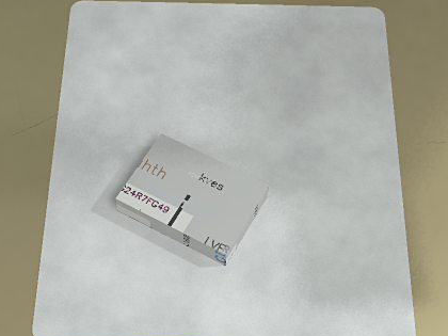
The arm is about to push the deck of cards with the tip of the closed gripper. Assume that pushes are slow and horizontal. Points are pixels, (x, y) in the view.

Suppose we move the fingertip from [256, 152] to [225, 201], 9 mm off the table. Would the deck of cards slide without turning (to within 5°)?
No
